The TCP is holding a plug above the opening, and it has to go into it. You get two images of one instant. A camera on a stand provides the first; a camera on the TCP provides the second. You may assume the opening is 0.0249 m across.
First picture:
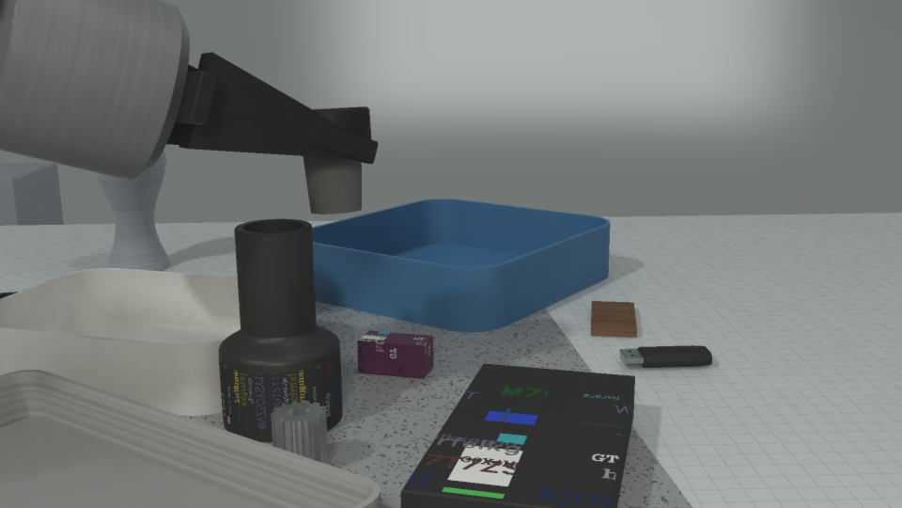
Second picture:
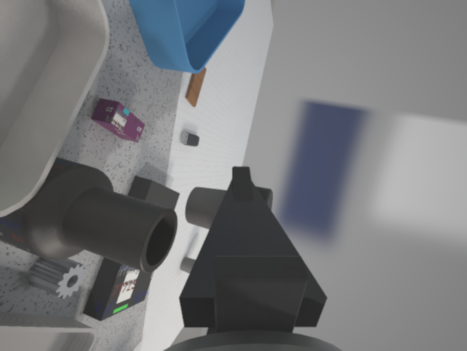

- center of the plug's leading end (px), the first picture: (336, 210)
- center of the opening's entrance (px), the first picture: (273, 226)
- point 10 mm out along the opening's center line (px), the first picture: (272, 202)
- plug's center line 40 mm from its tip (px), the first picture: (329, 117)
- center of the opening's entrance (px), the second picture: (161, 240)
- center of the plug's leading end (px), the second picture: (194, 204)
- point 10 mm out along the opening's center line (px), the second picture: (179, 246)
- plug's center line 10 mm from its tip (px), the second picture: (209, 208)
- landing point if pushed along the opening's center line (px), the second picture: (189, 203)
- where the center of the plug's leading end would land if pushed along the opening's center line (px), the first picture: (336, 218)

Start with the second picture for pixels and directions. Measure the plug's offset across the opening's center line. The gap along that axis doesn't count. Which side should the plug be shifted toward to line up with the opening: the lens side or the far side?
the lens side

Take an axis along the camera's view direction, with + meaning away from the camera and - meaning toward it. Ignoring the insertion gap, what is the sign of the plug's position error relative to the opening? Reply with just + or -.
+

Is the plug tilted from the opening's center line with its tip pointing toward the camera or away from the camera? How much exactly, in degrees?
away, 4°

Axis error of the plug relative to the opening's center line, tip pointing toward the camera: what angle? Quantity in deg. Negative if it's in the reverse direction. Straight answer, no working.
-4

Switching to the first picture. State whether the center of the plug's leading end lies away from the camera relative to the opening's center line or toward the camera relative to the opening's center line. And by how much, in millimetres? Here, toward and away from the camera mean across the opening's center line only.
away, 11.9 mm

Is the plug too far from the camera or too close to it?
Too far from the camera, by 11.9 mm.
